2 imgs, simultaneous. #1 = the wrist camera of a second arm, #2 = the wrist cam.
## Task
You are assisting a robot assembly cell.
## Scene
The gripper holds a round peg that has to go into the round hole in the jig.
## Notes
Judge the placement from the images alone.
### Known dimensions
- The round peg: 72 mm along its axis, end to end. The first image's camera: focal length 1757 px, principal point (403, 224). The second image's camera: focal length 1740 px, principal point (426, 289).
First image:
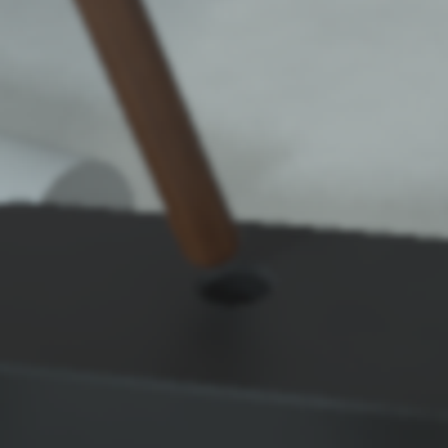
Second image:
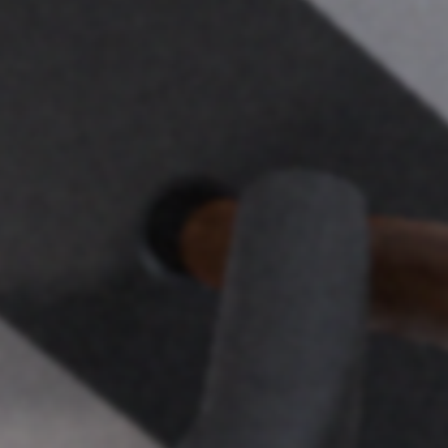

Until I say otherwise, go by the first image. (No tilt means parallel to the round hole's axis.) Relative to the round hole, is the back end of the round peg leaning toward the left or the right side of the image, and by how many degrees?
Toward the left side, 15 degrees

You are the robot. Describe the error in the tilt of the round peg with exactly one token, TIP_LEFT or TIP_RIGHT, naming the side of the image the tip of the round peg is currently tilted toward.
TIP_RIGHT

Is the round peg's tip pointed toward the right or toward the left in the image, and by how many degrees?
Toward the right, 15°

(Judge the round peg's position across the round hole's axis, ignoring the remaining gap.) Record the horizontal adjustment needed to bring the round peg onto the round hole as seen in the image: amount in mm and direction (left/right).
1.6 mm right

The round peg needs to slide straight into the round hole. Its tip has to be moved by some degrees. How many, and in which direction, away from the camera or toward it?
6 degrees, toward the camera.

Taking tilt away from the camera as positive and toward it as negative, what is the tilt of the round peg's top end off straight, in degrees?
-6°

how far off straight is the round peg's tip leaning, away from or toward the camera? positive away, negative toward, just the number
+6°
